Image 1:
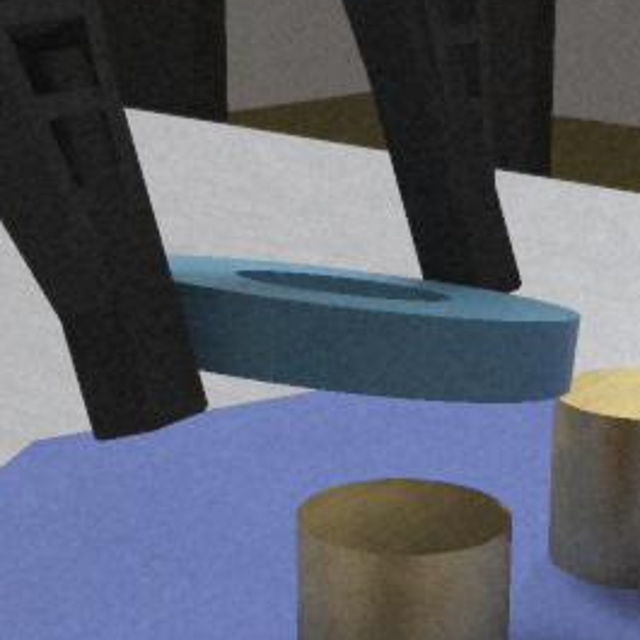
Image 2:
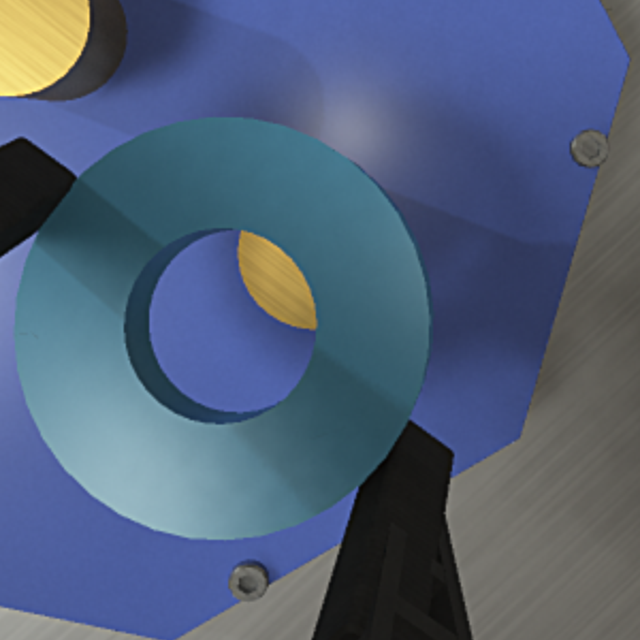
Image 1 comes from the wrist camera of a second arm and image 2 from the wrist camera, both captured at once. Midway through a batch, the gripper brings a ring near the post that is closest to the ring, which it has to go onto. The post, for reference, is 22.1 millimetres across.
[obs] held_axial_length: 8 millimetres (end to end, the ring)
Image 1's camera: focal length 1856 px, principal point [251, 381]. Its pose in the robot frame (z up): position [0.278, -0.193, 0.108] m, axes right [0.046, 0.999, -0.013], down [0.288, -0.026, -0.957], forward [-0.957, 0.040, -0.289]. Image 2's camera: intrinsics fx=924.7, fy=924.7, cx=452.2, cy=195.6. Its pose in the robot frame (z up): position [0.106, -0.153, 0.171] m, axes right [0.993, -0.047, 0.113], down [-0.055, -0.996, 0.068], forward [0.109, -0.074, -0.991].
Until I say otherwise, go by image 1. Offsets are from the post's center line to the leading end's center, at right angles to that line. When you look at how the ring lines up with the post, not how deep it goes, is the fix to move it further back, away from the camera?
No

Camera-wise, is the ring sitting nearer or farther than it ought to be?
farther

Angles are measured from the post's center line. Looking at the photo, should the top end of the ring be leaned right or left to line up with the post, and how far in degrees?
Left, 6.7°

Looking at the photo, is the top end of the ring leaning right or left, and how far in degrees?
Right, 6.7°
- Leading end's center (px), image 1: [334, 360]
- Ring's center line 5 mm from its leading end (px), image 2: [227, 323]
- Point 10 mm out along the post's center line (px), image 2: [314, 262]
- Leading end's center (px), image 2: [238, 320]

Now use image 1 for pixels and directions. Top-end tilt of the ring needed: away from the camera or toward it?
The top end needs tilting 9.4° toward the camera.

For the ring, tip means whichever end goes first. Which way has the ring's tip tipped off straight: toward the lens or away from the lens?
Toward the lens, by 9.4°.
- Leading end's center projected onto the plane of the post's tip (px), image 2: [249, 300]
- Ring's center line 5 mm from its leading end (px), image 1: [340, 313]
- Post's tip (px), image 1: [403, 514]
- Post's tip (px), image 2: [317, 252]
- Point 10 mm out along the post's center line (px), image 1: [404, 422]
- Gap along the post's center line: 14 mm
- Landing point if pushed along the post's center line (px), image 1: [334, 483]

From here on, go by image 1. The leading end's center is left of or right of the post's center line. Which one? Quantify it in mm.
Left, 7 mm

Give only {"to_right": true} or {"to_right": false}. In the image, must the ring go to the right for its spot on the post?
{"to_right": true}
